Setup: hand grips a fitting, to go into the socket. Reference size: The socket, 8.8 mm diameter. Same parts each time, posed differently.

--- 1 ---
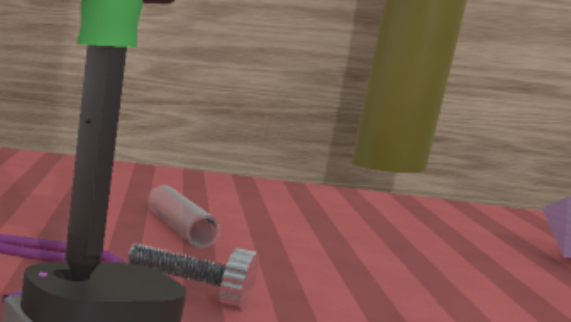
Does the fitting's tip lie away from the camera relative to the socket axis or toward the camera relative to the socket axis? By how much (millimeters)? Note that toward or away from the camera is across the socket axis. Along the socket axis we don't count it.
3.7 mm toward
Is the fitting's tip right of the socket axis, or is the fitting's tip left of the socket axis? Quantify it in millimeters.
2.2 mm right
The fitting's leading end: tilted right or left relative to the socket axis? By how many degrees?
2° right
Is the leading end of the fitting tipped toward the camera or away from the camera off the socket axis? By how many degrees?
2° toward

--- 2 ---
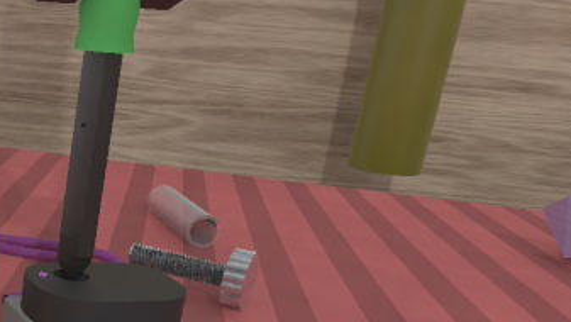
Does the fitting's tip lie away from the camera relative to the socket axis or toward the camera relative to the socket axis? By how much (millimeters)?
0.3 mm toward
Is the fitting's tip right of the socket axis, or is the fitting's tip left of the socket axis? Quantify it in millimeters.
0.1 mm right
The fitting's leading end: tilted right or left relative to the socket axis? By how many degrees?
0°
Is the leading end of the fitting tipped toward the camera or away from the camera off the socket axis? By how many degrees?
0°

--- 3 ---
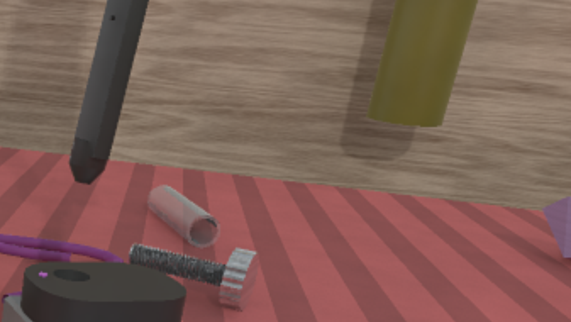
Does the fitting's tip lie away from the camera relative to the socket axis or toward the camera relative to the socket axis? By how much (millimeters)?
4.4 mm toward
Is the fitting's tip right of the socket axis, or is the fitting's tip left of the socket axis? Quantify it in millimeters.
0.4 mm left
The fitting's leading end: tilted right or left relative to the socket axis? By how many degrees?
6° left
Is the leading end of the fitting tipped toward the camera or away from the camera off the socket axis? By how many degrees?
6° toward

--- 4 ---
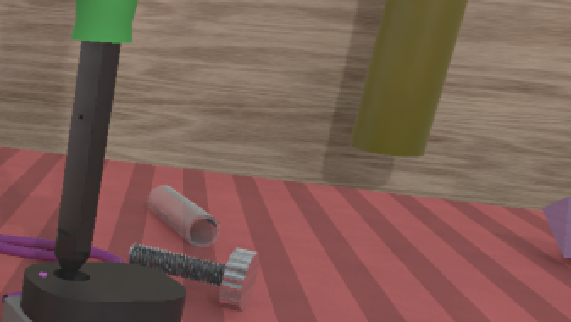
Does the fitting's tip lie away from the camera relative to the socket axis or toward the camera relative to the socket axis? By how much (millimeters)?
3.5 mm toward
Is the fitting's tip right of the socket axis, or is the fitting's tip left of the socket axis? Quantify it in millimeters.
0.6 mm left
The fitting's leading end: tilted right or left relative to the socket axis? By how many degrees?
0°
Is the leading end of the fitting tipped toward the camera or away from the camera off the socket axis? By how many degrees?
0°

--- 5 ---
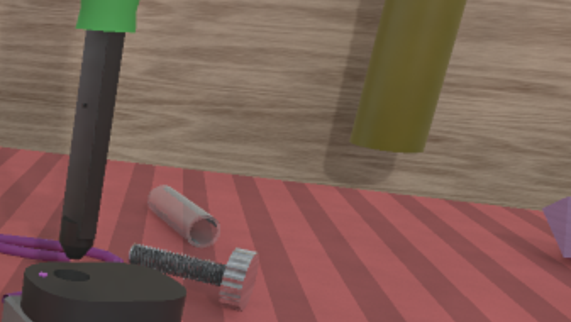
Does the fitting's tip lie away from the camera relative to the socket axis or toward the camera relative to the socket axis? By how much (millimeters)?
0.0 mm
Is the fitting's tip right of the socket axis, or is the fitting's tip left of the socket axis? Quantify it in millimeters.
0.0 mm
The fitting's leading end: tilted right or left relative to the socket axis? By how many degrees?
0°
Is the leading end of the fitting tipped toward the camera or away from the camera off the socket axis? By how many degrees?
0°

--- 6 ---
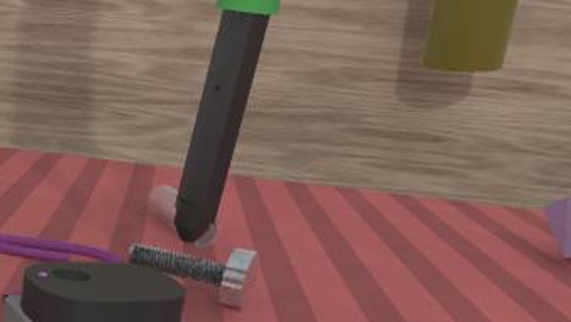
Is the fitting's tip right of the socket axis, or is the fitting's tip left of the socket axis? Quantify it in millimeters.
24.6 mm right
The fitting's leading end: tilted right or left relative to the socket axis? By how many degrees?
3° left
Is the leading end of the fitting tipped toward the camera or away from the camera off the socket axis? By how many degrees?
2° away

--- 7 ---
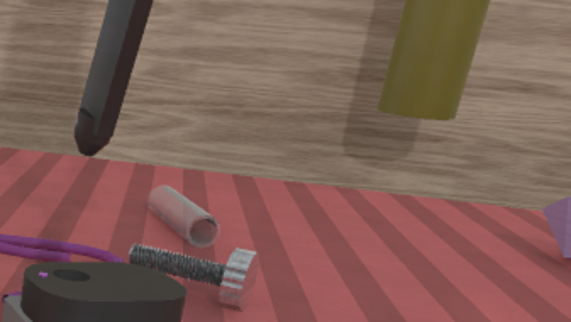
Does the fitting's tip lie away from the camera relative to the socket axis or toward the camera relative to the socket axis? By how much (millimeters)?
2.0 mm toward
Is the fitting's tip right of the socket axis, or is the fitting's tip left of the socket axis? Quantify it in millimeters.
0.4 mm left
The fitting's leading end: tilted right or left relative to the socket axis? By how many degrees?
8° left
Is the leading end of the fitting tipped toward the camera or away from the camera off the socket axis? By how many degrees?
10° away

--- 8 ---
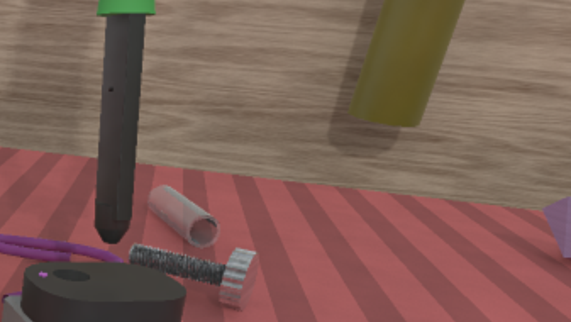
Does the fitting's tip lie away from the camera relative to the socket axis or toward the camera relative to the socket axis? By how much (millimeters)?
3.9 mm away
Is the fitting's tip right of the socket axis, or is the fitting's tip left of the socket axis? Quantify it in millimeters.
7.9 mm right
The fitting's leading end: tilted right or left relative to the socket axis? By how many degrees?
5° right
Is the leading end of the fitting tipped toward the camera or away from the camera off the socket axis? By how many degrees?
5° toward
